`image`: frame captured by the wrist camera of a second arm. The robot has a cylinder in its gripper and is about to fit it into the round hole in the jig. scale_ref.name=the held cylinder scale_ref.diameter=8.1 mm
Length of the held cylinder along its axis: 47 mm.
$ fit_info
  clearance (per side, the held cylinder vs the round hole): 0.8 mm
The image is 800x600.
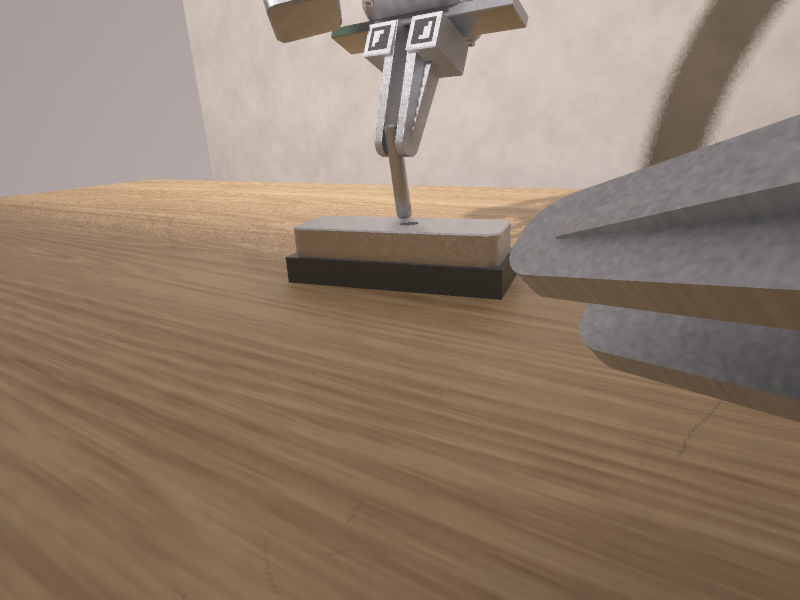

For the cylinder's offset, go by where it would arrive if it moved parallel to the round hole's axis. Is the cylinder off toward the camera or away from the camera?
away from the camera
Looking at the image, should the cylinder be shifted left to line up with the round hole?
No
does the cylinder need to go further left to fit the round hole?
no
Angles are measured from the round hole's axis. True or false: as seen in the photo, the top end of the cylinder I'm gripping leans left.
True
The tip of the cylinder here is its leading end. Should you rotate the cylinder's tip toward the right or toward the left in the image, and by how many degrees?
Toward the left, 5°
